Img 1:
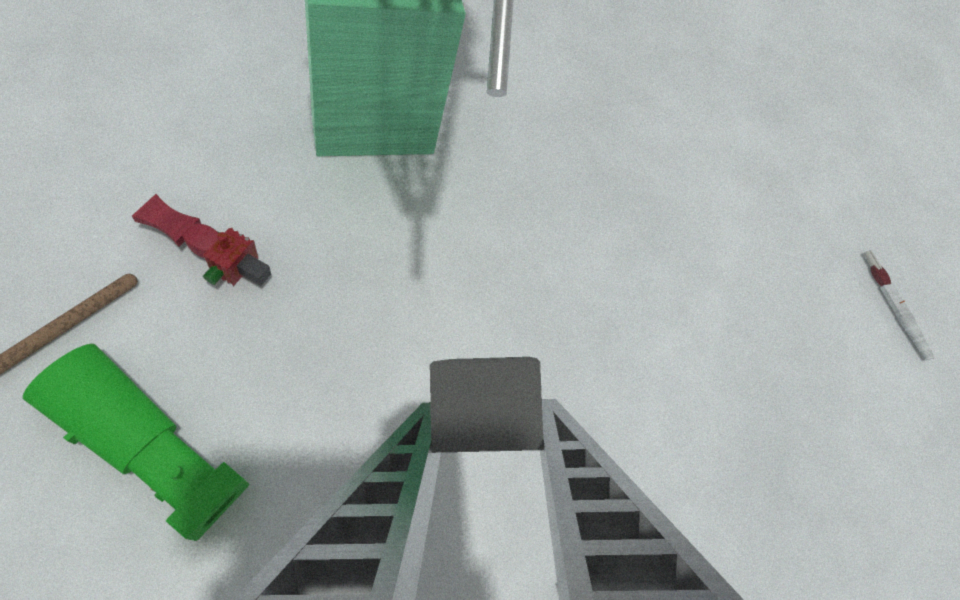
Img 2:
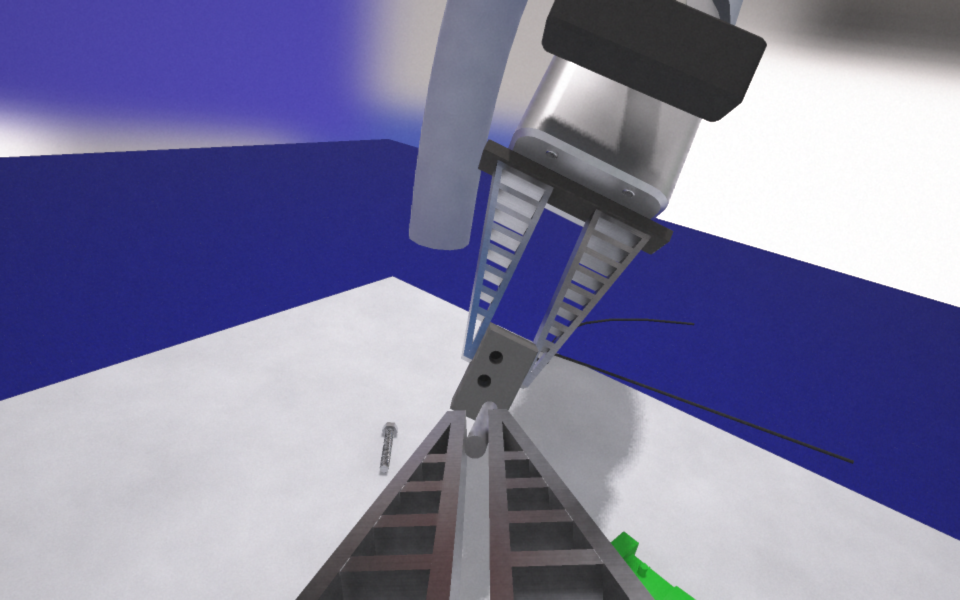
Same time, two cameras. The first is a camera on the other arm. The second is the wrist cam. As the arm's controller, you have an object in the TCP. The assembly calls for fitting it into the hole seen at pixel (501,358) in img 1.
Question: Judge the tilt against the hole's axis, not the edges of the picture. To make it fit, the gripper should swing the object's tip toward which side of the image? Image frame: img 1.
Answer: Right

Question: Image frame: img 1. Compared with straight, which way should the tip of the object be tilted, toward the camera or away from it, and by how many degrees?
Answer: Toward the camera, 4°

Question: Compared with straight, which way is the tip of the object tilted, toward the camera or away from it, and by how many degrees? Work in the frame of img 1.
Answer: Away from the camera, 4°

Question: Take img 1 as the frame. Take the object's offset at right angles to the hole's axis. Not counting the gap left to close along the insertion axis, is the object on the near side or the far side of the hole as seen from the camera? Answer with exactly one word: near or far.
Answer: far

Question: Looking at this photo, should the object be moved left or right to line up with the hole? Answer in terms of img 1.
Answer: It should be moved left.

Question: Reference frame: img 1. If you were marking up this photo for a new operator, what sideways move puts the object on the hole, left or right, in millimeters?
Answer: Left, 0.8 mm

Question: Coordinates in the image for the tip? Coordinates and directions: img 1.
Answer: [496, 93]

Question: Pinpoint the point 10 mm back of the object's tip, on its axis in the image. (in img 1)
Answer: [500, 46]

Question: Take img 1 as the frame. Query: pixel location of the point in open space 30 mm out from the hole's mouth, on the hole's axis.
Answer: [496, 207]

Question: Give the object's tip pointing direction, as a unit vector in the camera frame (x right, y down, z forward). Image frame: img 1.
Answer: [-0.08, 1.00, -0.02]

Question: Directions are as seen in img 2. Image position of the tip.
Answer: [489, 409]

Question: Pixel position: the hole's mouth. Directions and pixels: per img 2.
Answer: [496, 357]

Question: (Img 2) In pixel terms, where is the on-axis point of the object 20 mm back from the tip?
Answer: [483, 424]

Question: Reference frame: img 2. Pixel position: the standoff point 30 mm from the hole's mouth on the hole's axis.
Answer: [497, 376]

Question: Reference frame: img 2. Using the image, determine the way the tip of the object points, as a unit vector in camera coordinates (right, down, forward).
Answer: [0.08, 0.03, 1.00]

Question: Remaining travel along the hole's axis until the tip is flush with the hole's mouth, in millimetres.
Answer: 55.6 mm

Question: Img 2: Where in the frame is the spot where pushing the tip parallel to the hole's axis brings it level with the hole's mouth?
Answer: [489, 366]

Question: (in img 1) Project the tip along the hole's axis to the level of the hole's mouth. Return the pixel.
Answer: [506, 358]
